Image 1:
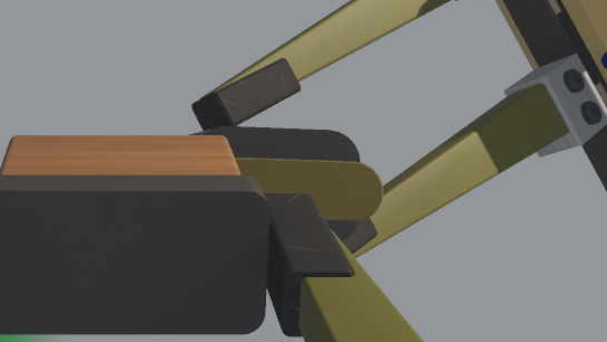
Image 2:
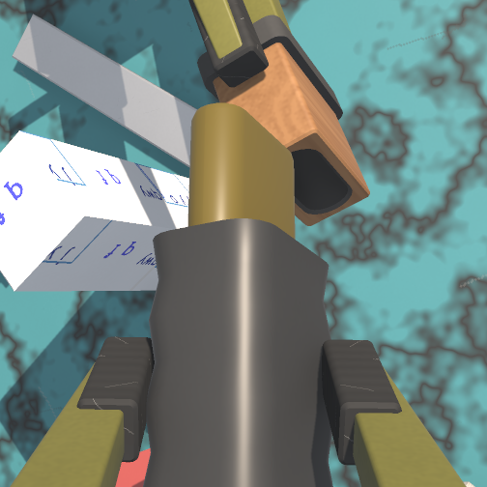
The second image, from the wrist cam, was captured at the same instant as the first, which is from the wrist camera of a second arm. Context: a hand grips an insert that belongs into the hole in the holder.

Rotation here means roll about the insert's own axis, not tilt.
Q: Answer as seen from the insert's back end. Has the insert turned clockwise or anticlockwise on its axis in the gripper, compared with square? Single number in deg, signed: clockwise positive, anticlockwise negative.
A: -29.2

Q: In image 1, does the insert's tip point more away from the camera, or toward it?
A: toward

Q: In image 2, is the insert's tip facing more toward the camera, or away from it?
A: away

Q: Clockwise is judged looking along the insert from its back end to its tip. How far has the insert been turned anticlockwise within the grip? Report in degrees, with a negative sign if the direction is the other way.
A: 29.2
